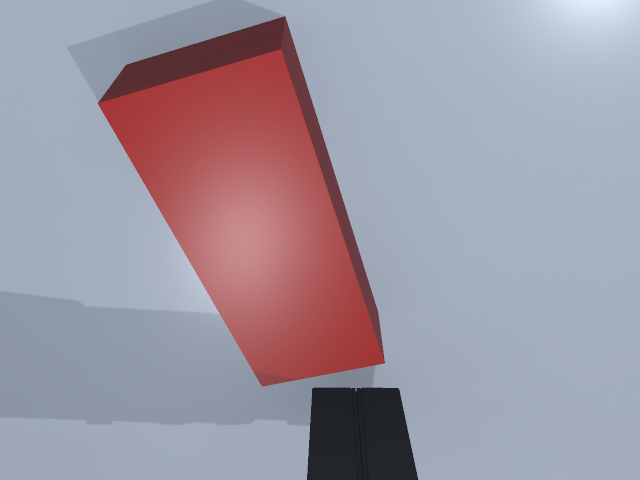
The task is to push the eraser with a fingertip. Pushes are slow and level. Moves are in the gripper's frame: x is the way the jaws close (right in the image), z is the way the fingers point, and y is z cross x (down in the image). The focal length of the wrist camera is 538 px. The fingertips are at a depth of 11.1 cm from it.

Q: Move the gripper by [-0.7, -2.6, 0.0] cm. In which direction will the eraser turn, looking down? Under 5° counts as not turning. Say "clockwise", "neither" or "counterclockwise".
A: neither
